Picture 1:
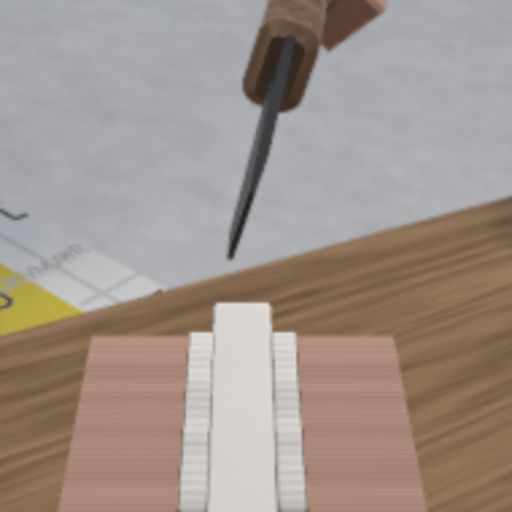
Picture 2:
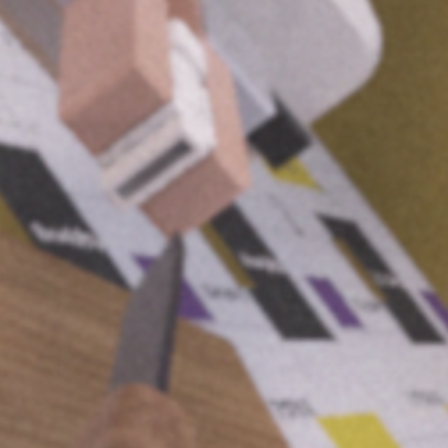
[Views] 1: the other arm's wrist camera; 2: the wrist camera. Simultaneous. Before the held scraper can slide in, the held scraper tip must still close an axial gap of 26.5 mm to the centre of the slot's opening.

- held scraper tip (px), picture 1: (241, 226)
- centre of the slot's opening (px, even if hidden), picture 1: (242, 374)
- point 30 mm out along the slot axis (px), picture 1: (242, 210)
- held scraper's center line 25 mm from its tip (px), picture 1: (264, 132)
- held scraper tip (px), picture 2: (159, 257)
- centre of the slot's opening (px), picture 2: (153, 170)
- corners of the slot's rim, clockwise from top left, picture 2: (112, 189), (183, 137), (194, 149), (124, 202)
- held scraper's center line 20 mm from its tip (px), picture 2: (147, 325)
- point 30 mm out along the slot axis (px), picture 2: (159, 270)
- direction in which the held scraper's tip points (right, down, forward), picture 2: [0.10, -0.32, 0.94]
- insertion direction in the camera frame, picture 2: [0.00, -0.39, 0.92]
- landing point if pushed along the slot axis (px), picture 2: (154, 170)
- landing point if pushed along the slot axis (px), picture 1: (240, 374)
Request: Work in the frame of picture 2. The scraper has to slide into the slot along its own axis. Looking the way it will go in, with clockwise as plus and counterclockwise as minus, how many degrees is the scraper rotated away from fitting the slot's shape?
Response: -17°
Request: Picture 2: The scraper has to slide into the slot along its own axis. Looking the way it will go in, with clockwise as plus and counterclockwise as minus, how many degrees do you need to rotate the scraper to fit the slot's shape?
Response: +17°
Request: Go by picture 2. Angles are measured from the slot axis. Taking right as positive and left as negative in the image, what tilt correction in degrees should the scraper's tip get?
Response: -5°
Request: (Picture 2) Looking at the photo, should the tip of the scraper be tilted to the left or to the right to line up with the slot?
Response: To the left.
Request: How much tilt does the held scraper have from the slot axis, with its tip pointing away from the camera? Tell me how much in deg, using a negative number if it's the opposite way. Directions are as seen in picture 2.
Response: 5
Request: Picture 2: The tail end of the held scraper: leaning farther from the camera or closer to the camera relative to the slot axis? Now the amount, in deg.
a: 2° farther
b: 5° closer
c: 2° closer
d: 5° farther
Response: b
